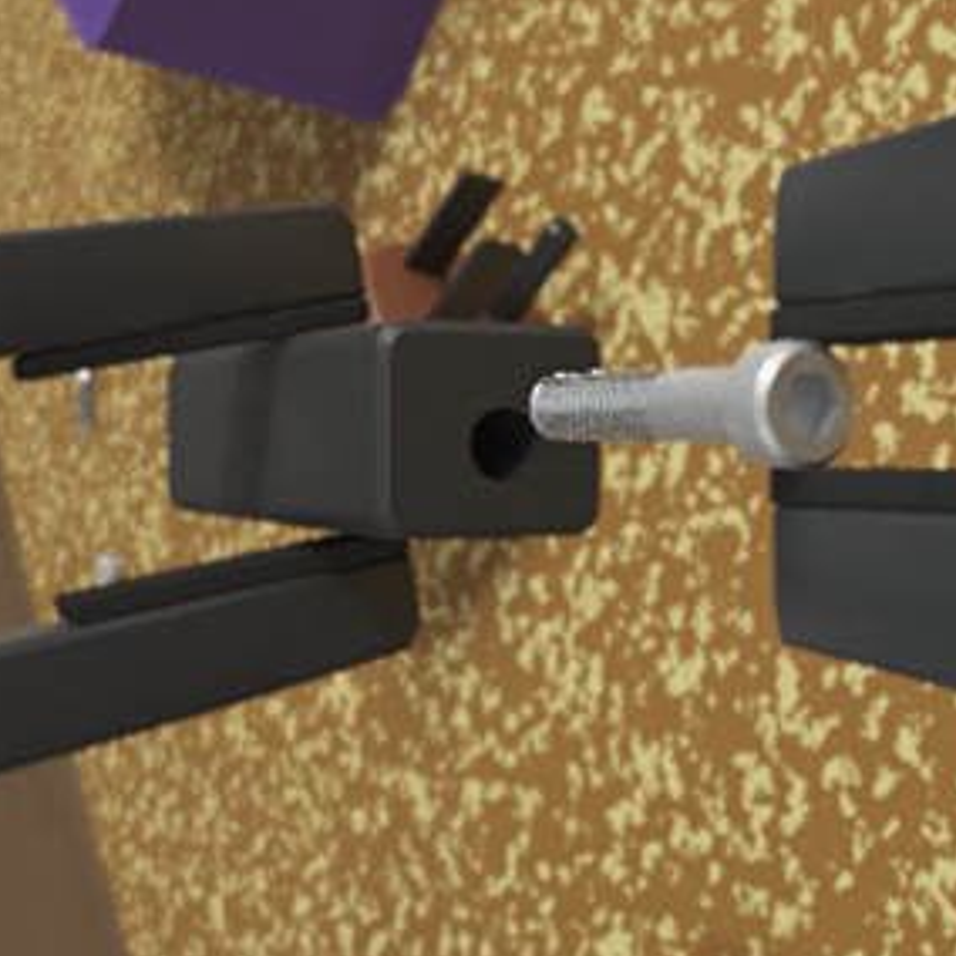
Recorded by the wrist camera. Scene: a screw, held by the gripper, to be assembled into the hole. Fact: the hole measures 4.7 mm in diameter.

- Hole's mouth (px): (503, 444)
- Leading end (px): (558, 407)
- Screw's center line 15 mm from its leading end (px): (695, 406)
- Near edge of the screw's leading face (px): (528, 407)
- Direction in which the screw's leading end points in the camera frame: [-0.54, -0.01, 0.84]
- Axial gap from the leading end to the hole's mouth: 7.6 mm
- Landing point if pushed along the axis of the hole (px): (502, 409)
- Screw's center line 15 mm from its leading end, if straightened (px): (690, 403)
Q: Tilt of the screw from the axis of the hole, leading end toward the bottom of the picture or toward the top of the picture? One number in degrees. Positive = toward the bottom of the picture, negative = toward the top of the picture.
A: 0
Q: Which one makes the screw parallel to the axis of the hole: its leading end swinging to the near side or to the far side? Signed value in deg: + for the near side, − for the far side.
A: -1
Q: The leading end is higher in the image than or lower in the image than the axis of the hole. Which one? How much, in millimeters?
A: 2.2 mm higher
